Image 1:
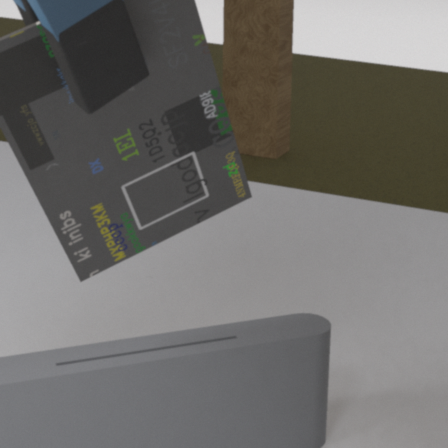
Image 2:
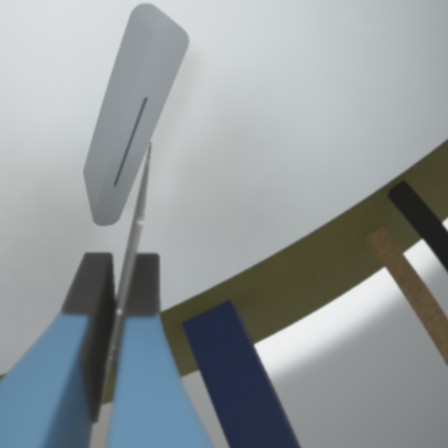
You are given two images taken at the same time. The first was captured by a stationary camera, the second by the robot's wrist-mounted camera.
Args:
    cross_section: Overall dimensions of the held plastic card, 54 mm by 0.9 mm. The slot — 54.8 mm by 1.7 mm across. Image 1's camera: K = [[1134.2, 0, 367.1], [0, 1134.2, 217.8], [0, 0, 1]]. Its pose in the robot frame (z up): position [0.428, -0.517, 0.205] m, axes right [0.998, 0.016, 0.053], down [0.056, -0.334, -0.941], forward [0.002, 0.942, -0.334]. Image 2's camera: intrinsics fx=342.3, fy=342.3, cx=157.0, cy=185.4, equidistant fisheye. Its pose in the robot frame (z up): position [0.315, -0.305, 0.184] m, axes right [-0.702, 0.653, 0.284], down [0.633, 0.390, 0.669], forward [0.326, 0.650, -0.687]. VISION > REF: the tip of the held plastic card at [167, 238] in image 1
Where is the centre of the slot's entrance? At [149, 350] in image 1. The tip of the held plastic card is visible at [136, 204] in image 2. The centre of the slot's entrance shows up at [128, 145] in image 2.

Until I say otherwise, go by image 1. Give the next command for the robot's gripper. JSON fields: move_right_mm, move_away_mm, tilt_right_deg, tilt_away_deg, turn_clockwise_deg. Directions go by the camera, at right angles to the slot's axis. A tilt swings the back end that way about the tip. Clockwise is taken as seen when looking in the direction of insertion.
{"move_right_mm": -5.5, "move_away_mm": 2.4, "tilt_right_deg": 14, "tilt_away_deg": 30, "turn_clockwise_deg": 3}

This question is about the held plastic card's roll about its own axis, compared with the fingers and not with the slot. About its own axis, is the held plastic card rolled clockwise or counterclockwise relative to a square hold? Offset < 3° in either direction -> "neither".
Clockwise

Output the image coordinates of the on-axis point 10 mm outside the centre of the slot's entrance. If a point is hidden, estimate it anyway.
[149, 319]

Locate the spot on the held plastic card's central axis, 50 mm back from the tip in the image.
[119, 116]

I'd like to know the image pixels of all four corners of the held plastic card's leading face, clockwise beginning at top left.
[84, 278], [246, 197], [248, 199], [85, 280]

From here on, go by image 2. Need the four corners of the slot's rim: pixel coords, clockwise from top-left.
[144, 98], [147, 98], [116, 186], [113, 185]

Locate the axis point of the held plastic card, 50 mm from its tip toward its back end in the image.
[126, 261]

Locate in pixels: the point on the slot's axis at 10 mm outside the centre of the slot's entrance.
[133, 158]

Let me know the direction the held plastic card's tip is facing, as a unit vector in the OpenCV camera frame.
[0.00, -0.27, 0.96]

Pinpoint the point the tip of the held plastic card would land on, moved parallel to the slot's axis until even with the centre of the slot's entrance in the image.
[118, 152]

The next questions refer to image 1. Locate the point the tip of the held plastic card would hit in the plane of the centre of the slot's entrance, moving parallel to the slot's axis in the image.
[168, 353]

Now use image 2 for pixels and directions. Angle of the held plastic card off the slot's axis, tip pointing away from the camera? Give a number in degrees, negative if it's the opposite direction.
32

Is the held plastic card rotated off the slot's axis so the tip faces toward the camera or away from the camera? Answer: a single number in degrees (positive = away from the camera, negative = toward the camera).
32
